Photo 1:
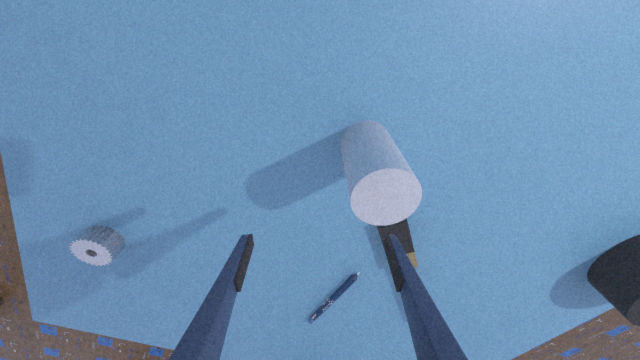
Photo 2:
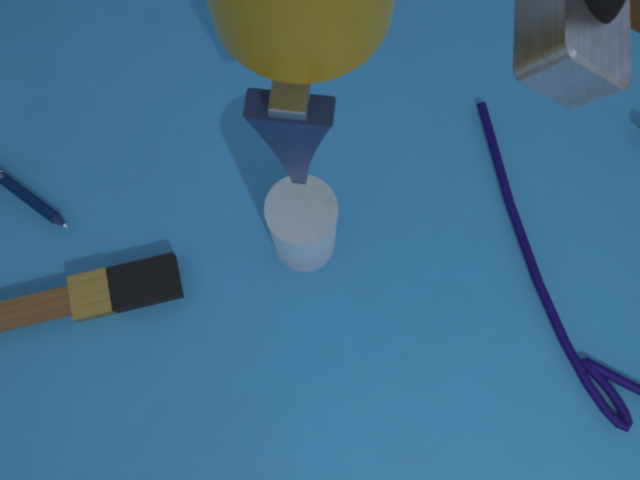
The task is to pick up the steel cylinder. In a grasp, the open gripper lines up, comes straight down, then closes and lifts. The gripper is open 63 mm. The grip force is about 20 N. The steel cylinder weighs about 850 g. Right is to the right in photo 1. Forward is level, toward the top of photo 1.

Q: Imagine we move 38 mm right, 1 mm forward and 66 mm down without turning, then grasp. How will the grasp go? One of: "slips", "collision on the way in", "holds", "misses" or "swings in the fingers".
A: holds

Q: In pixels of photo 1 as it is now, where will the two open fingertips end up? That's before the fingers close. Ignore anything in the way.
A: (328, 169) and (417, 169)

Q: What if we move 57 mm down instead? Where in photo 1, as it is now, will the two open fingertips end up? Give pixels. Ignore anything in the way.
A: (272, 176) and (365, 176)

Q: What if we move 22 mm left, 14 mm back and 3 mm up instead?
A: (212, 263) and (338, 263)
